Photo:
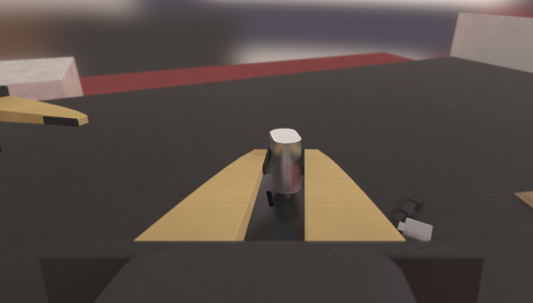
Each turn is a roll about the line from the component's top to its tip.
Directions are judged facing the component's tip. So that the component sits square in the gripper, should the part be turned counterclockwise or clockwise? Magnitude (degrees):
Counterclockwise, 13°
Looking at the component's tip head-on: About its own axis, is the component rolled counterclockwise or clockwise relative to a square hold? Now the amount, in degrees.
Clockwise, 13°
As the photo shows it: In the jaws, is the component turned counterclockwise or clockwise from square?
Counterclockwise
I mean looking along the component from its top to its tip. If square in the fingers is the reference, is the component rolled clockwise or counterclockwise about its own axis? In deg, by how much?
Counterclockwise, 13°
